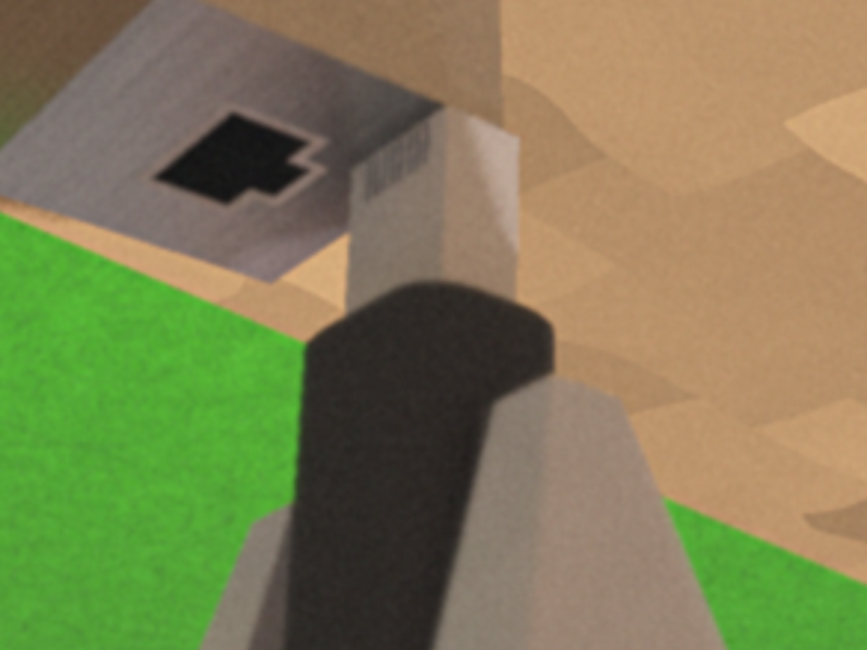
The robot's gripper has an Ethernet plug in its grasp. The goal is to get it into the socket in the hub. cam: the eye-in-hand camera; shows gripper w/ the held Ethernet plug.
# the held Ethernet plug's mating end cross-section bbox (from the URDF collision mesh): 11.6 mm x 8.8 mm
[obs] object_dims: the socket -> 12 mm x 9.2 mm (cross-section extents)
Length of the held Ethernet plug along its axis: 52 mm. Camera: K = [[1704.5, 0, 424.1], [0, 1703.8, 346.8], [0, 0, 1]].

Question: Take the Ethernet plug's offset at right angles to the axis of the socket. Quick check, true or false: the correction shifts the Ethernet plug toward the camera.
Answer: False

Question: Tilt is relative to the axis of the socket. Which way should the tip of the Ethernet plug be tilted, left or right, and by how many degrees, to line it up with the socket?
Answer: Left, 2 degrees

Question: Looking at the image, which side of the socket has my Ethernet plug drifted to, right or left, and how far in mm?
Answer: Right, 15 mm
